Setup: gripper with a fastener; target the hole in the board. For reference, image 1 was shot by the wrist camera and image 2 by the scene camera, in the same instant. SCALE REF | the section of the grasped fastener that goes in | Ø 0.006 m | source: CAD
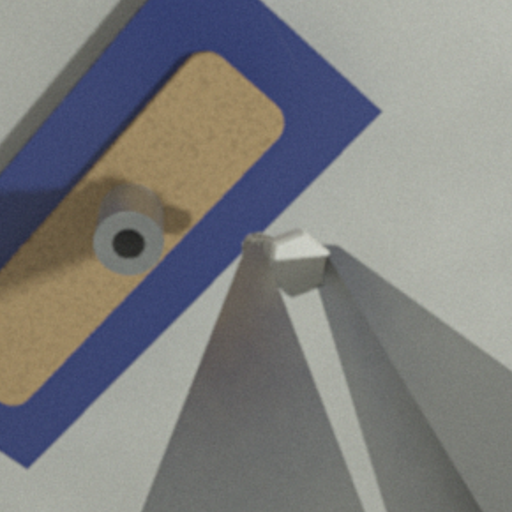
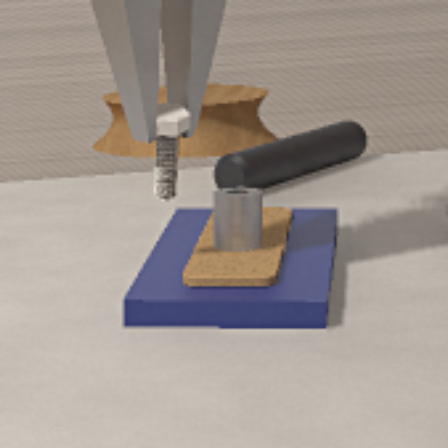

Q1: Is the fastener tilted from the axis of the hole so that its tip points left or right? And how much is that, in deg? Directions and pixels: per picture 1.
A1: 10° left
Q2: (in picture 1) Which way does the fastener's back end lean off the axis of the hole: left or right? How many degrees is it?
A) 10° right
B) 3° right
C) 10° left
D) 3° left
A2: A
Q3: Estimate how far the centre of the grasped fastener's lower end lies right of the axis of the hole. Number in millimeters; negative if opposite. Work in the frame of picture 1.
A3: 24.0
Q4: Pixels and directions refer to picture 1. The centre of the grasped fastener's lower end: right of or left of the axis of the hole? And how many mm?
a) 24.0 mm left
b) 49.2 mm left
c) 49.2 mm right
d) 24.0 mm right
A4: d
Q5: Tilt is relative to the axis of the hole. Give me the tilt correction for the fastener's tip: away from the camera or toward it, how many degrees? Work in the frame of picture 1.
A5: Toward the camera, 18°
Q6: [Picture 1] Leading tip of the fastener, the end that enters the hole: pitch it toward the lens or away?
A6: Toward the lens
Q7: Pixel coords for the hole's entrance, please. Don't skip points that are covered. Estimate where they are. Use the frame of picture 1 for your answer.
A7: (128, 243)
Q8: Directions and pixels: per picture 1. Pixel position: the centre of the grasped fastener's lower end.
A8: (256, 247)
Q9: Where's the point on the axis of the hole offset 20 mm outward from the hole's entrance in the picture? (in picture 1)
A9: (124, 294)
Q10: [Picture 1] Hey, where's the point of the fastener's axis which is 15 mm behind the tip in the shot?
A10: (280, 257)
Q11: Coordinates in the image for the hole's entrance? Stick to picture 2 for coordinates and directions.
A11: (237, 191)
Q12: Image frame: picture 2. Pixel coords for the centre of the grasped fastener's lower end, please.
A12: (165, 194)
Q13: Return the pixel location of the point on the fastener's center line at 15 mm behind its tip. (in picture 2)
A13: (167, 145)
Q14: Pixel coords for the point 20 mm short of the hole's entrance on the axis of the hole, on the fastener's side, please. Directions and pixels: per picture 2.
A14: (237, 119)
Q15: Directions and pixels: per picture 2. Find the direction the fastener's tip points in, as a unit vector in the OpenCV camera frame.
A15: [0.02, 0.81, 0.59]
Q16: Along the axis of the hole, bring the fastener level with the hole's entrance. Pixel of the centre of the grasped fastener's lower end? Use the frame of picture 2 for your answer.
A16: (165, 203)
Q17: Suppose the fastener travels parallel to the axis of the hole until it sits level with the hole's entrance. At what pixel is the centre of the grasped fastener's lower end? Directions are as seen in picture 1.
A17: (255, 242)
